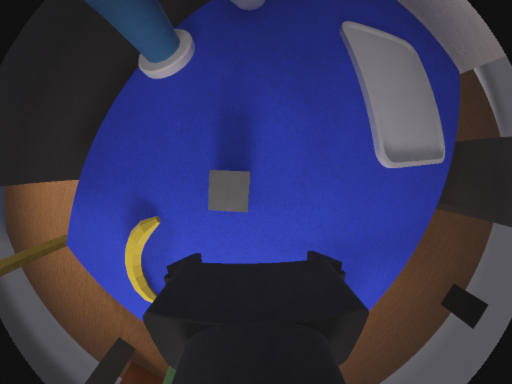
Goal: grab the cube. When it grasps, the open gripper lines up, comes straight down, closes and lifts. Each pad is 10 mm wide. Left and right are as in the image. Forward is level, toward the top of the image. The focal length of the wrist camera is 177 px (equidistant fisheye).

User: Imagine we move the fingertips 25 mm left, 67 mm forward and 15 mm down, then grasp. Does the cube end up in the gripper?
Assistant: Yes.

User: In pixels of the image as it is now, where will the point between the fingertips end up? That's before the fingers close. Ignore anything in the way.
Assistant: [229, 190]

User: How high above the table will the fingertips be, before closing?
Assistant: 37 mm
